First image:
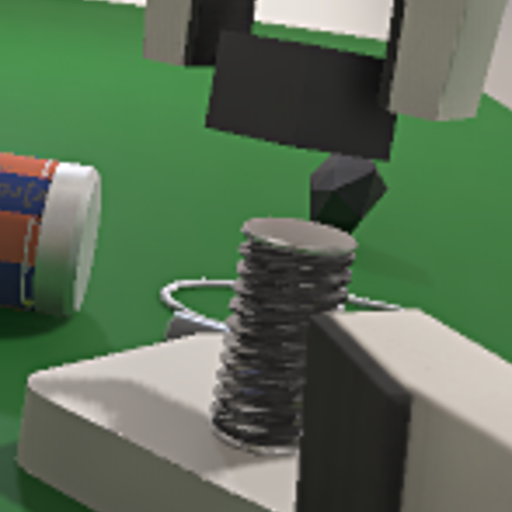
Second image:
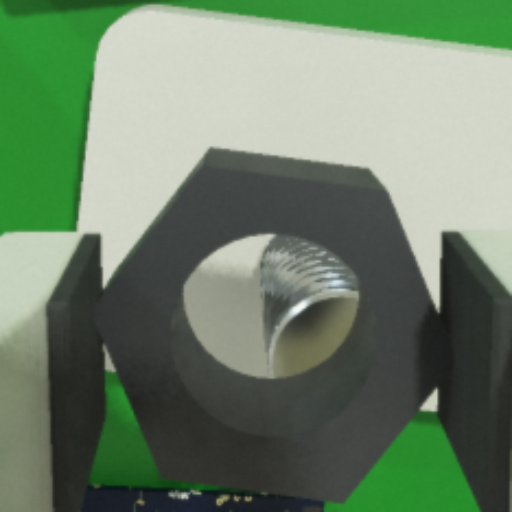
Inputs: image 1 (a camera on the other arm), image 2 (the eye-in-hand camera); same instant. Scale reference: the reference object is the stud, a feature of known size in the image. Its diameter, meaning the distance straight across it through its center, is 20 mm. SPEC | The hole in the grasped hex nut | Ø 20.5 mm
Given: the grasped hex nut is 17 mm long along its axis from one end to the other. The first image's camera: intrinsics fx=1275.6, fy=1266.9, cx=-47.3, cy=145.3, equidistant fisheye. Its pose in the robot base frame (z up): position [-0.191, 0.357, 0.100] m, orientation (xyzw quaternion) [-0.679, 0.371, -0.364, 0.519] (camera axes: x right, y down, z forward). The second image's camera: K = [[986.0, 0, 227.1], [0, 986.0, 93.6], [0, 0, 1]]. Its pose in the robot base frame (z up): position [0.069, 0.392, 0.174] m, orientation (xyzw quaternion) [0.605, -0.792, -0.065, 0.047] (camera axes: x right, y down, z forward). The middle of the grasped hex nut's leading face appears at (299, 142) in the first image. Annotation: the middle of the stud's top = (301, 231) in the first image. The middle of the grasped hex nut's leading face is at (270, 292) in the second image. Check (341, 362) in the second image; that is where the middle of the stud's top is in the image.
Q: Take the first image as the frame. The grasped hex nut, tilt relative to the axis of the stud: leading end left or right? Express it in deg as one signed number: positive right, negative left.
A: -1
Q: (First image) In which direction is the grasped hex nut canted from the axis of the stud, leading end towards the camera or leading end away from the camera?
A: Towards
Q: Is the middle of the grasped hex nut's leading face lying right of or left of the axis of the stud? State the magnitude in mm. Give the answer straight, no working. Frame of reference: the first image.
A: Left, 3 mm
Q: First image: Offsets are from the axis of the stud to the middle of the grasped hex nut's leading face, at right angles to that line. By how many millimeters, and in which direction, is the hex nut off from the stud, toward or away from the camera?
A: 17 mm away from the camera
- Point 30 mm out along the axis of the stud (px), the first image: (330, 52)
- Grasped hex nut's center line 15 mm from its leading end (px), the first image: (314, 58)
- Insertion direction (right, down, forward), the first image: [-0.11, 0.97, 0.20]
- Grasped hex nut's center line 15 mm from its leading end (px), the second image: (273, 330)
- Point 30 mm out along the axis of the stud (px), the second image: (374, 489)
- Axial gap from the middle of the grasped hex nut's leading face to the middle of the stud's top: 12 mm
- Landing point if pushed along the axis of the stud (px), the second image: (267, 258)
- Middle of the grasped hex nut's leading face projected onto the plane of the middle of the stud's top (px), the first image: (288, 207)
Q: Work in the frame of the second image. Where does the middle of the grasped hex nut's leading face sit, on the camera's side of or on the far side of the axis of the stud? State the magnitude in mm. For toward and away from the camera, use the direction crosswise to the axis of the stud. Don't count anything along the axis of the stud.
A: Camera's side, 16 mm
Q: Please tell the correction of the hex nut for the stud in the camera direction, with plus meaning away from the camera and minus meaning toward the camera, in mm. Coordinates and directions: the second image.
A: +16 mm
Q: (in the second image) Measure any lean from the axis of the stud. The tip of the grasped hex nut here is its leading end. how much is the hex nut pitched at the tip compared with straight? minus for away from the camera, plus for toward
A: -6°
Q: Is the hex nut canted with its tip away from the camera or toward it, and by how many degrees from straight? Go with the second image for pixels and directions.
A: Tip away from the camera, 6°
